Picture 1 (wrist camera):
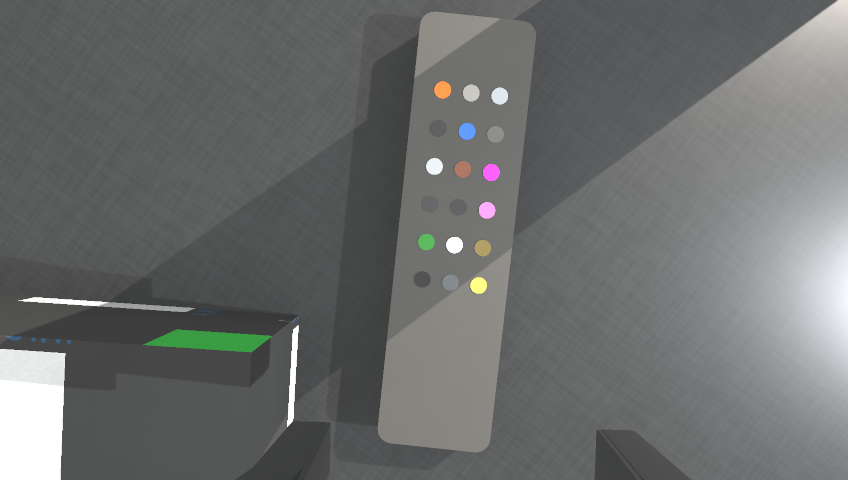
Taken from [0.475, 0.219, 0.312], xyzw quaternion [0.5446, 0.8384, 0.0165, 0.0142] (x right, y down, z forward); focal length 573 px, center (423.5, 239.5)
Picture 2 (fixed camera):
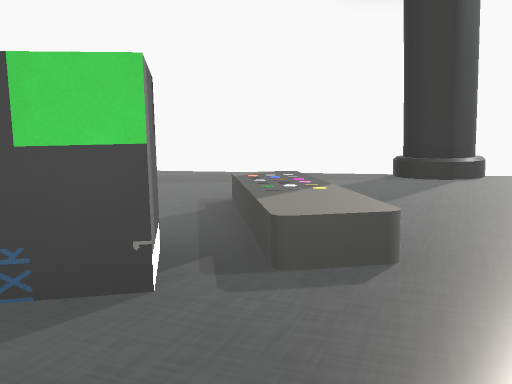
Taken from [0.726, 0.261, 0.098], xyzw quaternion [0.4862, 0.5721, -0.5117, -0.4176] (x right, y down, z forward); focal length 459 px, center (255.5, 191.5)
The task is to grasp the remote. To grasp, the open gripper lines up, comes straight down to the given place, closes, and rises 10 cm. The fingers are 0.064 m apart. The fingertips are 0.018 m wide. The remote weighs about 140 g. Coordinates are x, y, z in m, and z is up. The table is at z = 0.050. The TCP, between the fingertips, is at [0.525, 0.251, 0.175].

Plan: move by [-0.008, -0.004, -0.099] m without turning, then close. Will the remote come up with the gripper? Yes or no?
No
